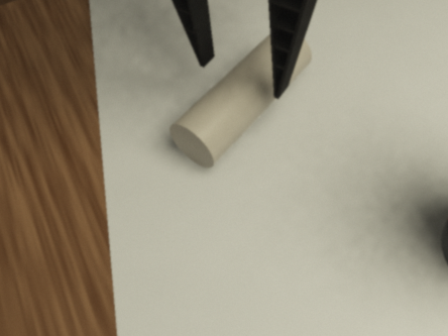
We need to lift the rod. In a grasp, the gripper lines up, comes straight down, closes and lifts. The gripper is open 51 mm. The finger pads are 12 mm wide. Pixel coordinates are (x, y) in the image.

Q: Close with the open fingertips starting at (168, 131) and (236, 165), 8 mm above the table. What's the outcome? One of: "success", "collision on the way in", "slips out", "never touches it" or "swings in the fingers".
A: success
